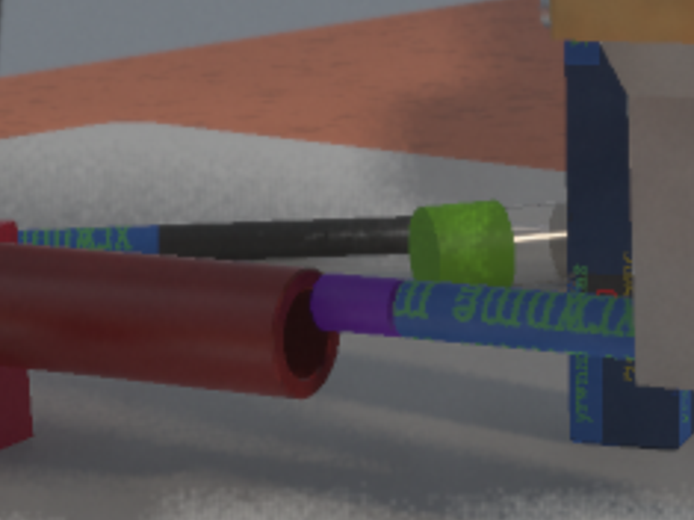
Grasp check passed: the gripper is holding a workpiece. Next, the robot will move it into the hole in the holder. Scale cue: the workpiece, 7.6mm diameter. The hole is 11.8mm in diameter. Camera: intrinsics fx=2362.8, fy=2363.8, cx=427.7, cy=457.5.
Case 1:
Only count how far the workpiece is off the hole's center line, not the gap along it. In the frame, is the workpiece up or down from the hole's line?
It's up from the line in the frame.
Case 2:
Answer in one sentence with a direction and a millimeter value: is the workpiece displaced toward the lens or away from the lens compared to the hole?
It is displaced 2 mm away from the lens.
